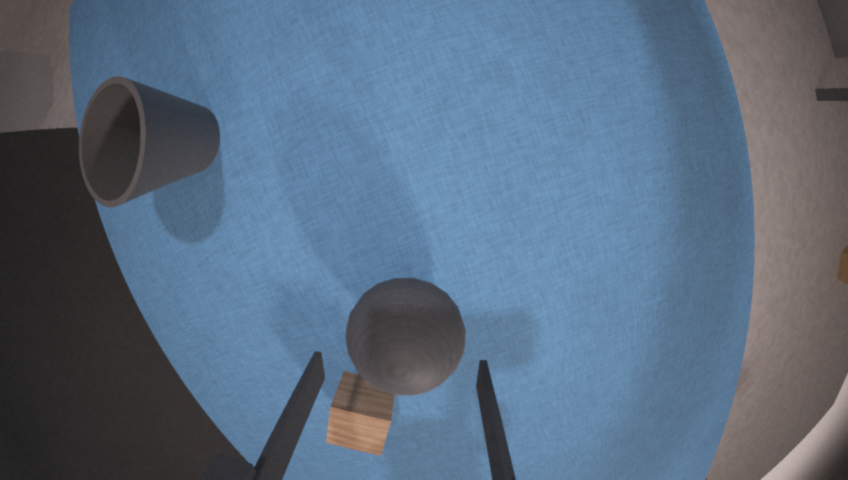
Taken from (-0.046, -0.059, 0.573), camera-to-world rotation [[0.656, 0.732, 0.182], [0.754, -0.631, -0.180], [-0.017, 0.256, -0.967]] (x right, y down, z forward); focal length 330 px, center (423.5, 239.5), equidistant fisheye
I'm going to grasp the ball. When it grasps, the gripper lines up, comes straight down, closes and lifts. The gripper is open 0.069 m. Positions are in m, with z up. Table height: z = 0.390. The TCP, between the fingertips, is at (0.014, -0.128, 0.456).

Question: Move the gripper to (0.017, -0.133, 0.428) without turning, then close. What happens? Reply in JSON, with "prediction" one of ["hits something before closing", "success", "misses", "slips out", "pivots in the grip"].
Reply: {"prediction": "success"}

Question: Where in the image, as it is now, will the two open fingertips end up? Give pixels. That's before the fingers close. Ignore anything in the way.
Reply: (337, 341) and (467, 348)

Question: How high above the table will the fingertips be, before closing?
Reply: 0.038 m

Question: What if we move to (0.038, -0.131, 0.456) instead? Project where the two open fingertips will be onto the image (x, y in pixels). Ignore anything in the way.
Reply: (358, 399) and (503, 403)

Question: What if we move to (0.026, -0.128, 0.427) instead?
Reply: (355, 347) and (484, 352)
